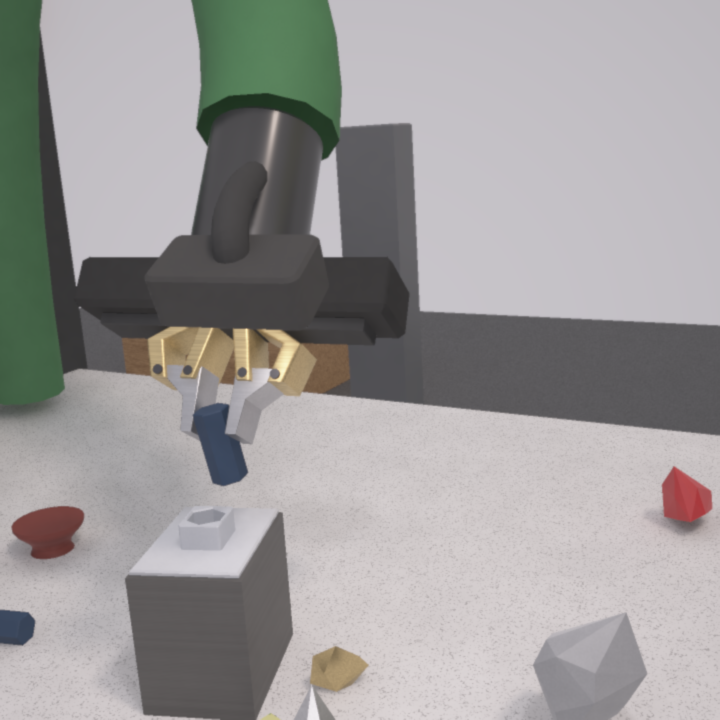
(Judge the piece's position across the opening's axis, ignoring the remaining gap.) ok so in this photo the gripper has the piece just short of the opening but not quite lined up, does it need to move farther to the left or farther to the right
farther to the left
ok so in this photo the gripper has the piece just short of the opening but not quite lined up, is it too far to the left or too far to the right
too far to the right
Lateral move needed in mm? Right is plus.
-12.5 mm
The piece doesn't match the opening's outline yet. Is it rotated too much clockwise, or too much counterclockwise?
It's rotated too much clockwise.
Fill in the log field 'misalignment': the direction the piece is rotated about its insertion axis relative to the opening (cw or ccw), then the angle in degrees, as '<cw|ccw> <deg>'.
cw 7
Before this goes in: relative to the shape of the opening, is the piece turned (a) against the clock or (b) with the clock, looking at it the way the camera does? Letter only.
b
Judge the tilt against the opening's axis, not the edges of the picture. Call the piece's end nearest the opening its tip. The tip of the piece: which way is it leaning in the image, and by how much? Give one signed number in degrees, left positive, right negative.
-10°
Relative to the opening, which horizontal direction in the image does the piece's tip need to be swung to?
Left
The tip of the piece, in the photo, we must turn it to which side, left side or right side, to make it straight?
left
